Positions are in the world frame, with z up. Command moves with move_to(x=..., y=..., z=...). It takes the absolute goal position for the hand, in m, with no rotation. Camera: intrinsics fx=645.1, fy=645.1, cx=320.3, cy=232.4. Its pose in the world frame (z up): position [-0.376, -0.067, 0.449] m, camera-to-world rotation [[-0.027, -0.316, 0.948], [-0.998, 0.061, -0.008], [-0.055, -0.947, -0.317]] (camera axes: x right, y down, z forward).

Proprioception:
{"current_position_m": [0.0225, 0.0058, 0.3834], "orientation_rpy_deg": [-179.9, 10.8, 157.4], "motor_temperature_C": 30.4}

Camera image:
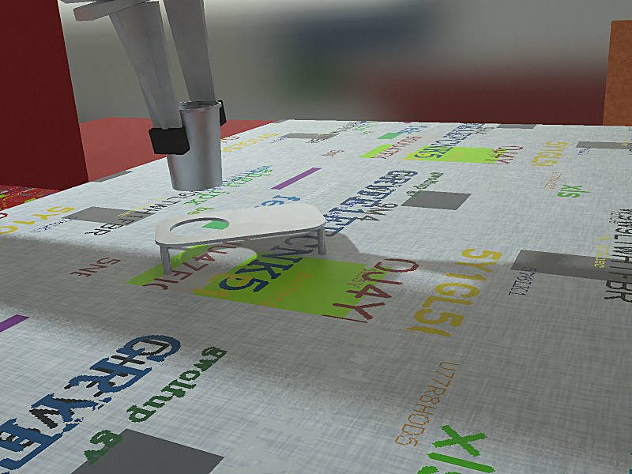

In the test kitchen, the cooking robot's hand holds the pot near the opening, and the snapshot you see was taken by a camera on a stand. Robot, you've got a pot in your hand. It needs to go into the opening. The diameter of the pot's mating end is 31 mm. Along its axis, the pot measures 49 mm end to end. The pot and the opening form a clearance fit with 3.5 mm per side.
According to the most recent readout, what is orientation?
[-179.9, 10.8, 157.4]
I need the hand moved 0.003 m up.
move_to(x=0.0225, y=0.0058, z=0.3864)
